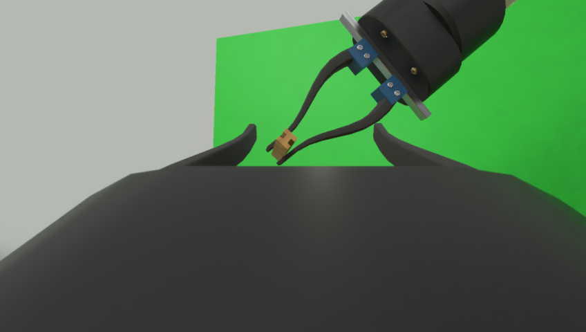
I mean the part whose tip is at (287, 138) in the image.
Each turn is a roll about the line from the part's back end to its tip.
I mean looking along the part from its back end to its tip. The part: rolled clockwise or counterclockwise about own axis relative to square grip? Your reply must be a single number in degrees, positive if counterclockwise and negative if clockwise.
-8
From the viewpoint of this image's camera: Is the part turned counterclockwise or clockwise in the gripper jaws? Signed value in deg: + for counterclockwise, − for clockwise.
8
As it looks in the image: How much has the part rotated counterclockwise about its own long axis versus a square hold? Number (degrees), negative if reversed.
8
